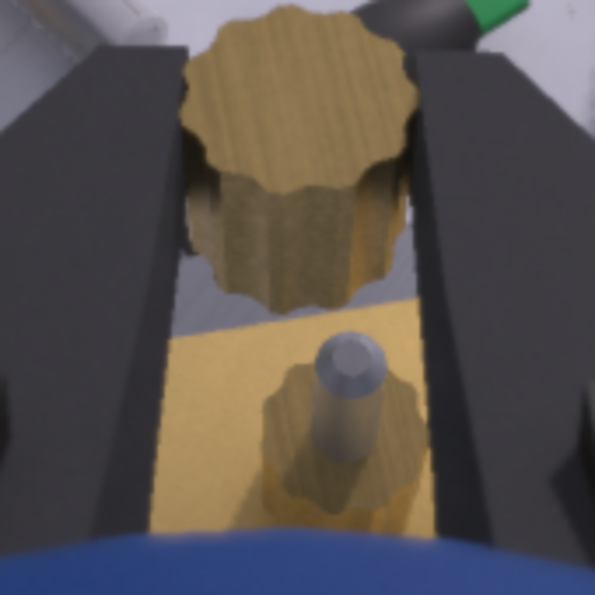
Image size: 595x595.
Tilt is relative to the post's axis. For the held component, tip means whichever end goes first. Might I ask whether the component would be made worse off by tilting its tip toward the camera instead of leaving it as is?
Yes
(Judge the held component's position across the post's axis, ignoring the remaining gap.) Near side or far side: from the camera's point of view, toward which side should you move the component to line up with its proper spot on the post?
Near side
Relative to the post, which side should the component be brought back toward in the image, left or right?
Right
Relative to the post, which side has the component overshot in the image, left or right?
Left
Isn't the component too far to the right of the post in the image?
No
